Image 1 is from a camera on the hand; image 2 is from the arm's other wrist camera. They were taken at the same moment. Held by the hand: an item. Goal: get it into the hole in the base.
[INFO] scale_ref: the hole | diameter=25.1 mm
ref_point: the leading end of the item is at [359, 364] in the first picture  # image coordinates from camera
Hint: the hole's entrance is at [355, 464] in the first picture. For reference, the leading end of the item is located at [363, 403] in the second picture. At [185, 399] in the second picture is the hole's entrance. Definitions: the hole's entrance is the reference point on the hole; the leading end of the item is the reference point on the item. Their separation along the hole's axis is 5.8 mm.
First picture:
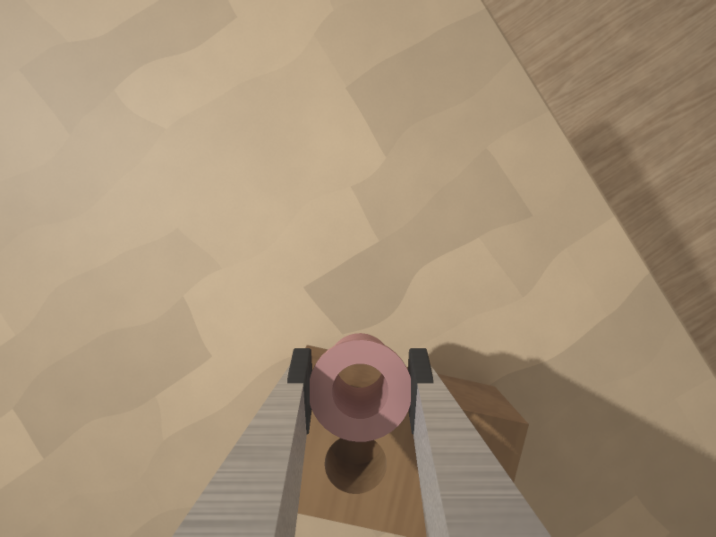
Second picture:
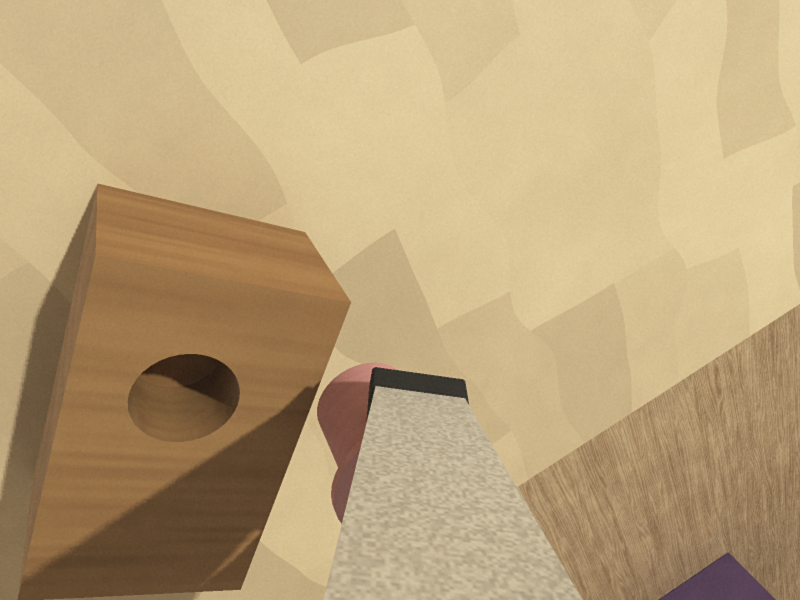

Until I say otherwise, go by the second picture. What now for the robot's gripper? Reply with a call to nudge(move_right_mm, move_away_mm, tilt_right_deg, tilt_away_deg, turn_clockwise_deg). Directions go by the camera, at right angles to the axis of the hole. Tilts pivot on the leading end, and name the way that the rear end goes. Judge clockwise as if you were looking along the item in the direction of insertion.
nudge(-39.5, -16.4, 0, 0, 0)
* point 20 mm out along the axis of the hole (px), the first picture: [355, 492]
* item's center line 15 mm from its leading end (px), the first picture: [360, 377]
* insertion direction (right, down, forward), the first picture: [0.00, -0.08, 1.00]
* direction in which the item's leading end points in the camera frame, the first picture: [0.00, -0.08, 1.00]
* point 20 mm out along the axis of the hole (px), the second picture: [195, 455]
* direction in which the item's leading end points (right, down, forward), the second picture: [-0.37, -0.46, 0.81]
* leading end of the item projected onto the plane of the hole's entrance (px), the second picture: [356, 390]
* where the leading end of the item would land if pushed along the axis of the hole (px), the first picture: [359, 360]
